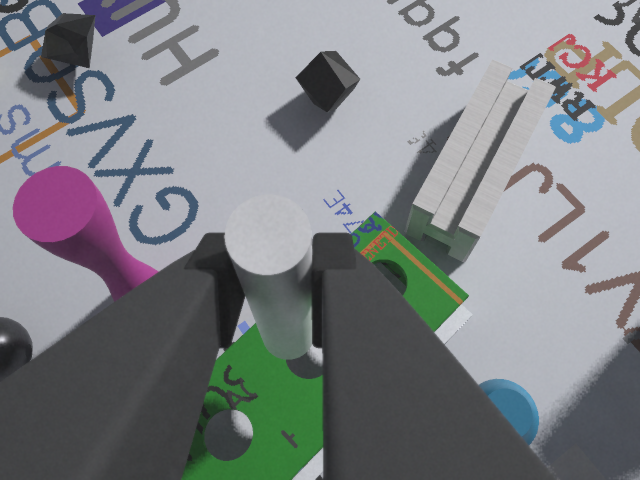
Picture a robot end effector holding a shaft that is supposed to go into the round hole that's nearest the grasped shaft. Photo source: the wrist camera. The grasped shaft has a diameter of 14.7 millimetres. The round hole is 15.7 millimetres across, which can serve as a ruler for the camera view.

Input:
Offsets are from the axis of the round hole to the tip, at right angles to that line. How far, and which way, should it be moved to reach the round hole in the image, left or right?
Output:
5 mm right
